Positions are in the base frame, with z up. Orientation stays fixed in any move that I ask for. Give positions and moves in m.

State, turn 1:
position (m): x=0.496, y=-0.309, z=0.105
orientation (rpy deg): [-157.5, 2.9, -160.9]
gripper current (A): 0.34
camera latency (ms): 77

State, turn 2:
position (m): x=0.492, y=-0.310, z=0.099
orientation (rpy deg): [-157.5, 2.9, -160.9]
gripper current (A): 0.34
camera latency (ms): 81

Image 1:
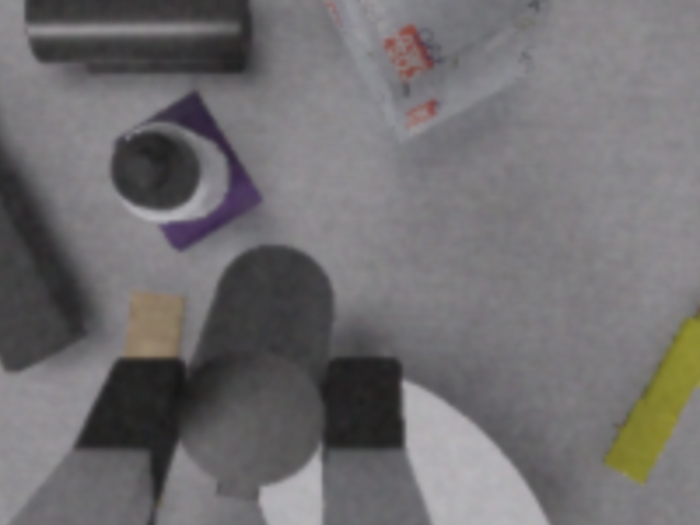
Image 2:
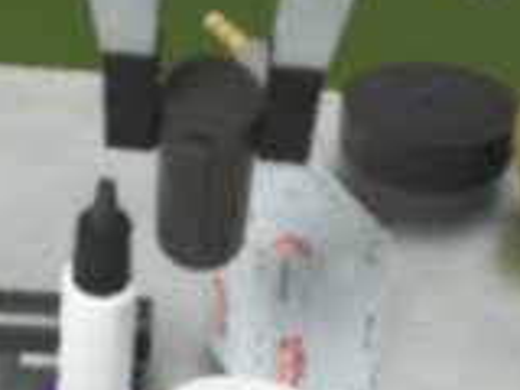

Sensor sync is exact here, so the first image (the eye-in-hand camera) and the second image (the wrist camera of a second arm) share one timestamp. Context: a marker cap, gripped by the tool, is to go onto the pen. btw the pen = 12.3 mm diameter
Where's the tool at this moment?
x=0.492, y=-0.310, z=0.099
